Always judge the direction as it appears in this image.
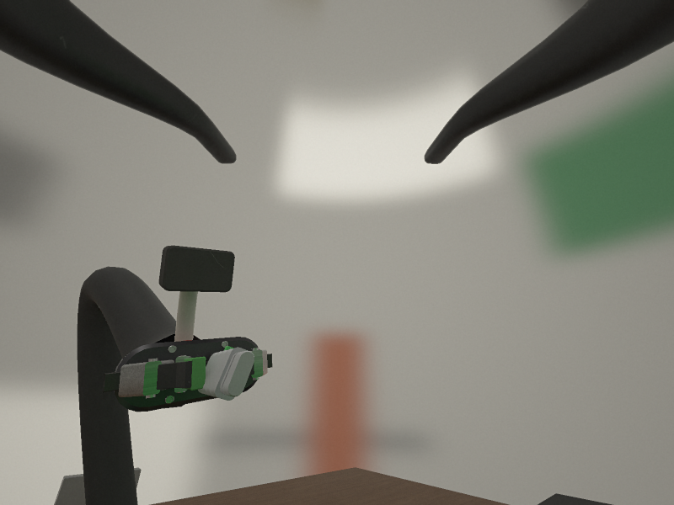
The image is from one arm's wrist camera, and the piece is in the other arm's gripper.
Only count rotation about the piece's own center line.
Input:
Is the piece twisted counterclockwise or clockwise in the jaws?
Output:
Clockwise

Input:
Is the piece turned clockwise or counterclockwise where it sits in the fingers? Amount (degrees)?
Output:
Clockwise, 25°
